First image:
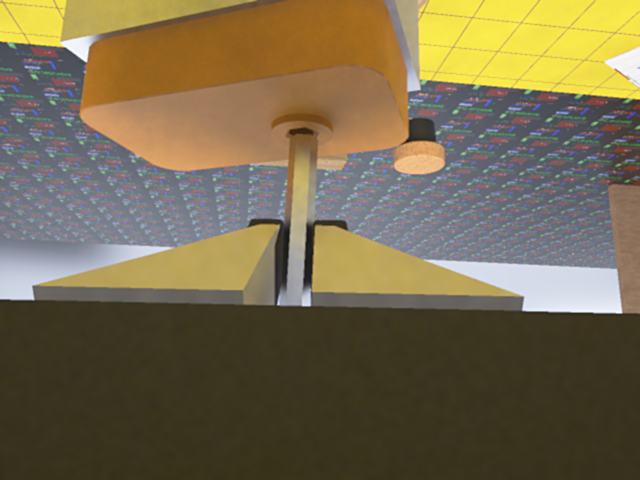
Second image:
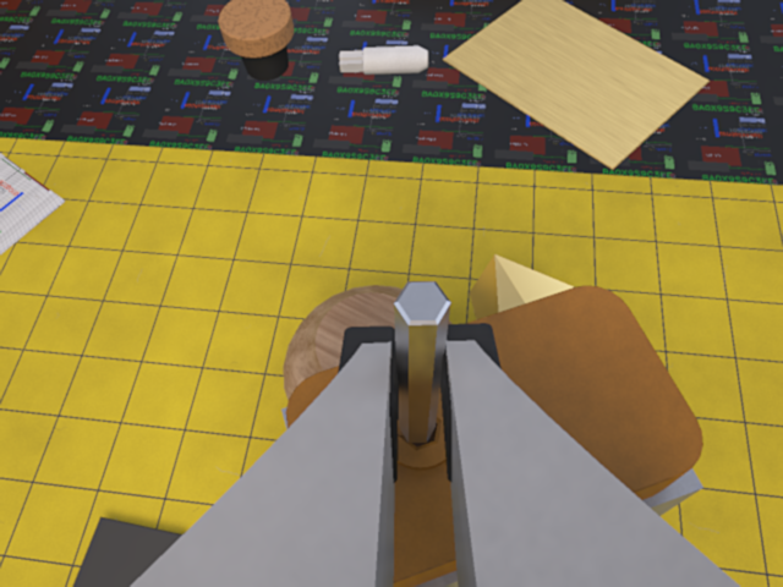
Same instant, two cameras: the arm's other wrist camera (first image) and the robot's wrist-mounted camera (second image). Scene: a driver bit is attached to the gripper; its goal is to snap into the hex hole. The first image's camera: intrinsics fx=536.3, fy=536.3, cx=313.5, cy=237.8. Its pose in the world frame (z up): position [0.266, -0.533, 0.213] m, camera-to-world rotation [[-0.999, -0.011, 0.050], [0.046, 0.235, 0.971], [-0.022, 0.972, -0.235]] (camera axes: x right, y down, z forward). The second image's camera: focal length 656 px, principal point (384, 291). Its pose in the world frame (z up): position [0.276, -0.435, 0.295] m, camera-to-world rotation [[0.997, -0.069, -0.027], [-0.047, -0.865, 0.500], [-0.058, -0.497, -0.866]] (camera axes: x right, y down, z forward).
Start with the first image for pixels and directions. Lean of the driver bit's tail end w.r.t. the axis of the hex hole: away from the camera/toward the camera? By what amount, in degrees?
Toward, 1°
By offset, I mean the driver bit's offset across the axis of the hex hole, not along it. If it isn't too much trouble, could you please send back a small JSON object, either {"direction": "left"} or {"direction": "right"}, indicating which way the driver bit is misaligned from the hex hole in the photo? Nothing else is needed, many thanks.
{"direction": "right"}
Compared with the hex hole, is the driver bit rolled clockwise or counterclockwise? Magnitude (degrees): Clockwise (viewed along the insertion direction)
Clockwise, 19°
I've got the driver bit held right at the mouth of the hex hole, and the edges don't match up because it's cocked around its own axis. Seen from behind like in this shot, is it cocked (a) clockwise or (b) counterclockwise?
a
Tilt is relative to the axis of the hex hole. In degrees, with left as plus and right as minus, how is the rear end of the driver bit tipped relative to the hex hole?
+2°
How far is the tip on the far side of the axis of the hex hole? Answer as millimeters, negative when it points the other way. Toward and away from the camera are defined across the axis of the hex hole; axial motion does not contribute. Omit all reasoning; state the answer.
-0.3
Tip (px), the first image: (304, 138)
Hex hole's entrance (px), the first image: (301, 134)
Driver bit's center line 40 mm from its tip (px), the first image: (296, 270)
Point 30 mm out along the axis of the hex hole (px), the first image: (298, 232)
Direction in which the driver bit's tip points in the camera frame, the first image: [0.05, -0.97, 0.26]
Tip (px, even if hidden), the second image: (417, 427)
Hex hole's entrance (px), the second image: (420, 428)
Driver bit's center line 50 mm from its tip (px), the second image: (420, 338)
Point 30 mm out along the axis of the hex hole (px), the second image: (418, 379)
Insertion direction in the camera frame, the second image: [0.06, 0.50, 0.87]
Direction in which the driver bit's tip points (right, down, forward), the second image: [0.03, 0.48, 0.88]
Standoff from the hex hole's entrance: 1.2 mm
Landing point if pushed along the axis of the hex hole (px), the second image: (417, 429)
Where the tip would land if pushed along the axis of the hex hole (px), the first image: (304, 134)
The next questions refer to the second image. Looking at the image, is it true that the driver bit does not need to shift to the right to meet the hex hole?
No
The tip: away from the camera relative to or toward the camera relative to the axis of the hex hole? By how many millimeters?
Toward, 0.2 mm
